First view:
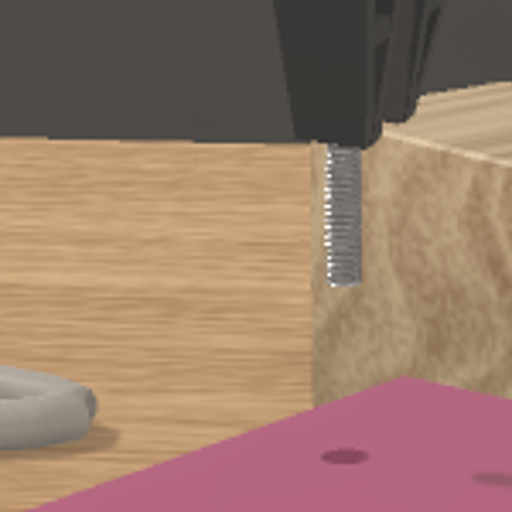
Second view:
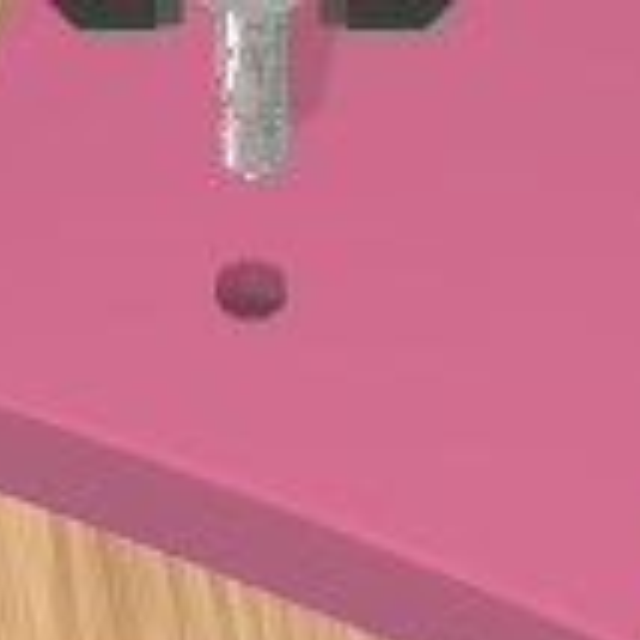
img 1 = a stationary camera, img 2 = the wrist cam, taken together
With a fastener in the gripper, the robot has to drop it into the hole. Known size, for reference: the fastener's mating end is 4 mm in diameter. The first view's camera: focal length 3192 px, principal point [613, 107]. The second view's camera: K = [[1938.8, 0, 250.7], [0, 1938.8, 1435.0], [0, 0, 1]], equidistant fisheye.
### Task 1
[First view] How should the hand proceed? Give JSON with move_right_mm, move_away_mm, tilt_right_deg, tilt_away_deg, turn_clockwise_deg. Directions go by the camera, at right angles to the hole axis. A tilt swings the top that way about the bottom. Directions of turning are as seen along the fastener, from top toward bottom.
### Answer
{"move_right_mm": 0.1, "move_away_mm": 0.0, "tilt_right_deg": 0, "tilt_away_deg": 0, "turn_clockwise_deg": 0}
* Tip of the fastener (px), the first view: [344, 283]
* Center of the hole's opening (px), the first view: [345, 456]
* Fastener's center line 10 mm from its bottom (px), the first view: [343, 192]
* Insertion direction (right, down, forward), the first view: [-0.01, 0.98, 0.20]
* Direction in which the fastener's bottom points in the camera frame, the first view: [-0.01, 0.98, 0.20]
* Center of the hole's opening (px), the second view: [251, 289]
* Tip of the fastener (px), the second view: [251, 153]
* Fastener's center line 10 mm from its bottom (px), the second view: [251, 68]
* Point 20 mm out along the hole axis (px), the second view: [251, 149]
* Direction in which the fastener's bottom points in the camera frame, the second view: [0.00, -0.10, 1.00]
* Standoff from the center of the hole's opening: 20 mm
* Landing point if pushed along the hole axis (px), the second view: [251, 290]
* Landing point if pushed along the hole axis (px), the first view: [345, 456]
